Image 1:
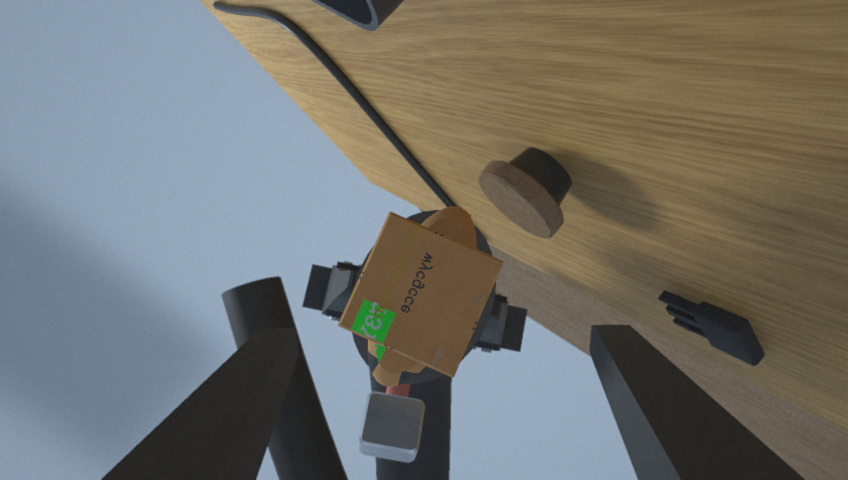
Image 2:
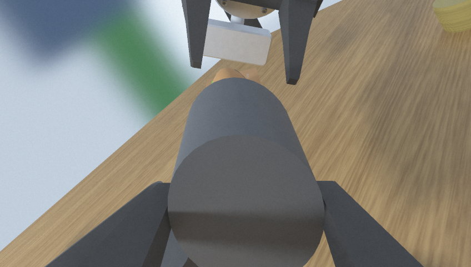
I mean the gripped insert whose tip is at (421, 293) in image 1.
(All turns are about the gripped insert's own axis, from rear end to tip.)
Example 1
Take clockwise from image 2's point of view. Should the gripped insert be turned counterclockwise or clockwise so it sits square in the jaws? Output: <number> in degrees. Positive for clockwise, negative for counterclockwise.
12

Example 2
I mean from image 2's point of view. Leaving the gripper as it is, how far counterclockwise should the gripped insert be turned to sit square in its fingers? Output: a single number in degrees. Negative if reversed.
-12

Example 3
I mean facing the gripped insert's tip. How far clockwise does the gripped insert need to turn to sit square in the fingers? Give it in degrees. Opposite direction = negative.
-12

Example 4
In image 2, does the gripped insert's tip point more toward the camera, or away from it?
Away

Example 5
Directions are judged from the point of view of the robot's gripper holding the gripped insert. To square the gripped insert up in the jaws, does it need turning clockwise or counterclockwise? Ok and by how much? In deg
12° clockwise
